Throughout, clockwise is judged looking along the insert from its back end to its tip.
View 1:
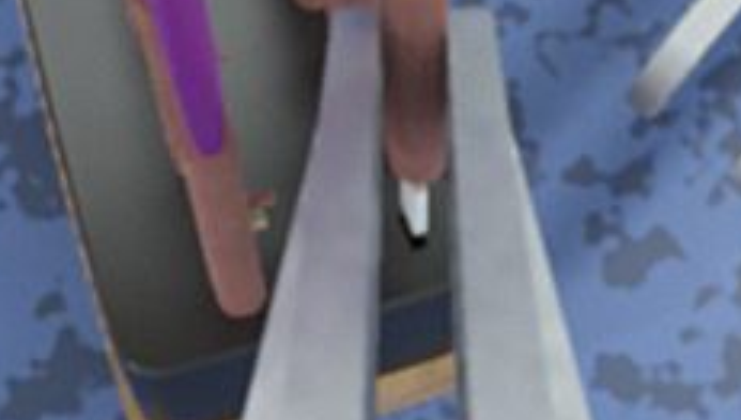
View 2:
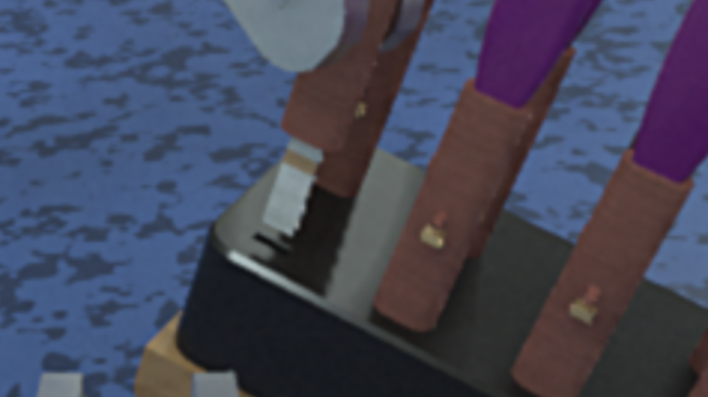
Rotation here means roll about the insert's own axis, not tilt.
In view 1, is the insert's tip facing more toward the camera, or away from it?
Away

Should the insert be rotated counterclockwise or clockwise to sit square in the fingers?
Clockwise

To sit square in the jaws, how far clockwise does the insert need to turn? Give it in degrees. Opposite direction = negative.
20
